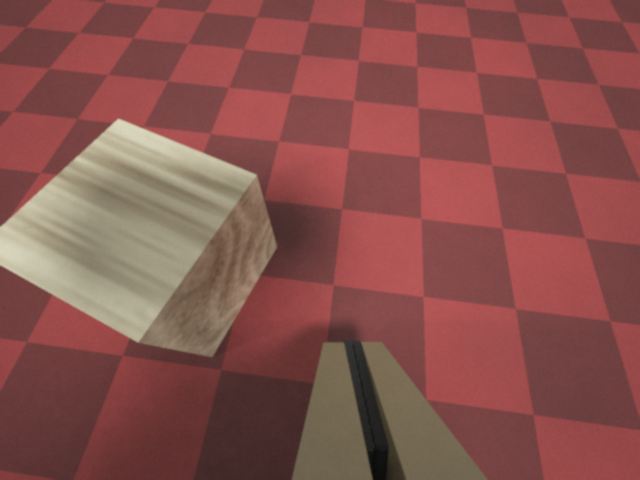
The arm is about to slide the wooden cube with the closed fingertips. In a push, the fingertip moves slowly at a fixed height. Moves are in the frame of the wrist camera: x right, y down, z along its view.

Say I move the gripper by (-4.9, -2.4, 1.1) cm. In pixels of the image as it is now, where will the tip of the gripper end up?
(188, 264)

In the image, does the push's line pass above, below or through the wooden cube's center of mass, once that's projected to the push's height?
Through it

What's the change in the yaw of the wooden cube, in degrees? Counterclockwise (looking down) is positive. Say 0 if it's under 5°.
0

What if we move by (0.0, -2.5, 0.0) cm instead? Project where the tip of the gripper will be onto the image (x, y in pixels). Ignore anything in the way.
(351, 265)
